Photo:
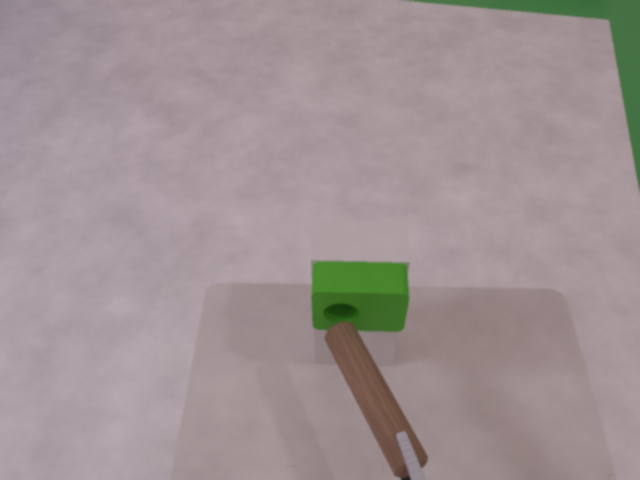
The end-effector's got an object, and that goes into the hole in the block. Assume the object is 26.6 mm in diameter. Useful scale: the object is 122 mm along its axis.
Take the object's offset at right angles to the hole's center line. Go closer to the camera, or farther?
Closer.
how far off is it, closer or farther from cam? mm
farther, 13.3 mm
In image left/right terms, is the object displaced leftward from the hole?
Yes
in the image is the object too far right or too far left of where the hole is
too far left
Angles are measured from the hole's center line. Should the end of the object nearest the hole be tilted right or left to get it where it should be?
right
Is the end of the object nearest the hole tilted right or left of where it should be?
left
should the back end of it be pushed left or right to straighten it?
left
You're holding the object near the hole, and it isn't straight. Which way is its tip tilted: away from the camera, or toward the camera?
away
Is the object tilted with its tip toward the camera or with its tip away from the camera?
It's tilted 2° with its tip away from the camera.
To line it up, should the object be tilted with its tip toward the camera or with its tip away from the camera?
Tilt it 2° with its tip toward the camera.
